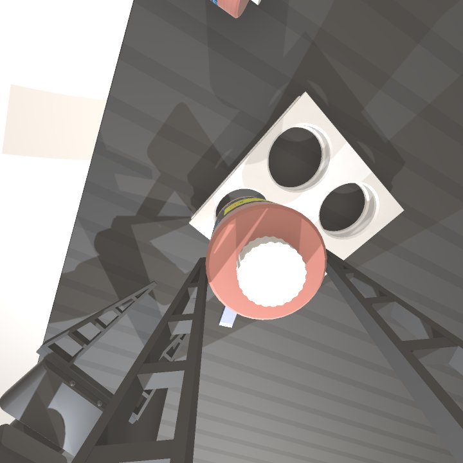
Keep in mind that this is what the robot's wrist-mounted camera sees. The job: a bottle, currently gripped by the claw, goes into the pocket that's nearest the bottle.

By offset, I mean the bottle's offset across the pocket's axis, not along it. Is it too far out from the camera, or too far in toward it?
Too far in toward the camera, 2 mm.

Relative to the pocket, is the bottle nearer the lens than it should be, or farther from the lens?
Nearer

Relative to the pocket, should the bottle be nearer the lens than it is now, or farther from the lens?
Farther

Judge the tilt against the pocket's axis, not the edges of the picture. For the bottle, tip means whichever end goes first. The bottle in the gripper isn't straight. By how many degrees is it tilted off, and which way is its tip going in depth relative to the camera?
9°, tip away from the camera
